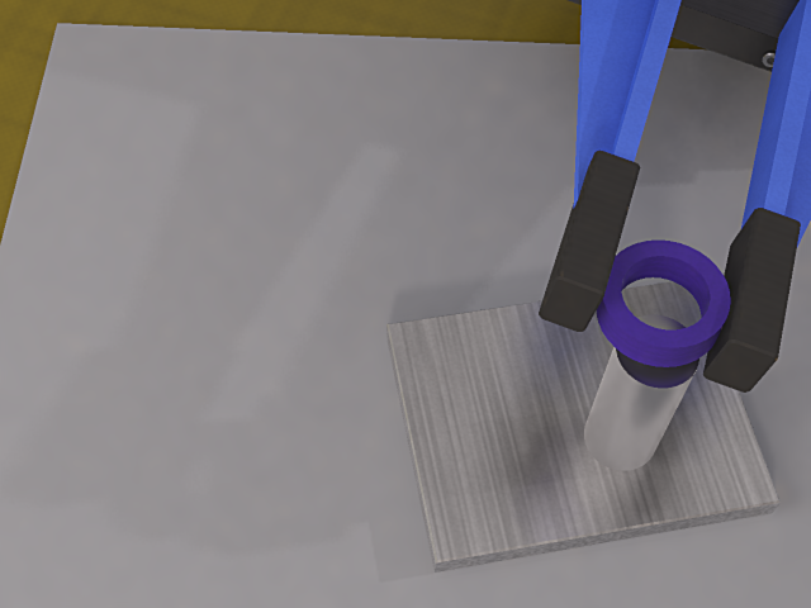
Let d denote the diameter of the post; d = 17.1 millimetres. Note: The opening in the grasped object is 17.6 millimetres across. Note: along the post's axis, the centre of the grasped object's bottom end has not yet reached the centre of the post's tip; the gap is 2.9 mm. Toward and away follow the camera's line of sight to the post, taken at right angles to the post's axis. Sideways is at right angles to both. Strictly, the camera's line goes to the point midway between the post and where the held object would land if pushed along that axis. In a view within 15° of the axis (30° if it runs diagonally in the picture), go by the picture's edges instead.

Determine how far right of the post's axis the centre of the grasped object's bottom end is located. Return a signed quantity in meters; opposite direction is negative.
-0.0029
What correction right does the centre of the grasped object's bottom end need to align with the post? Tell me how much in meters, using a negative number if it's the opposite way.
0.0029
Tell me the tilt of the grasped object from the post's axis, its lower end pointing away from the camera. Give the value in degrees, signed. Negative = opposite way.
-1
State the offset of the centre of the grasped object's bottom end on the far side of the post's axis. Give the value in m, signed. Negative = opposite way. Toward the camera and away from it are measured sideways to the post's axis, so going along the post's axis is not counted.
0.0066
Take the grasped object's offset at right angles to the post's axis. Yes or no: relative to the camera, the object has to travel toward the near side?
Yes
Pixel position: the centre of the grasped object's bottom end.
(658, 313)
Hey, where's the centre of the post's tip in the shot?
(657, 350)
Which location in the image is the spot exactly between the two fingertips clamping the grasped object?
(654, 337)
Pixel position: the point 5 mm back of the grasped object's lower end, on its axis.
(662, 300)
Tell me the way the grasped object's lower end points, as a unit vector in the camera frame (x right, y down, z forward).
[-0.01, 0.53, 0.85]
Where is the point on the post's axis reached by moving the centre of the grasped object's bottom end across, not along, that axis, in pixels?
(660, 343)
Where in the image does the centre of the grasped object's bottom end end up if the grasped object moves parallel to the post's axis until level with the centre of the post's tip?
(655, 320)
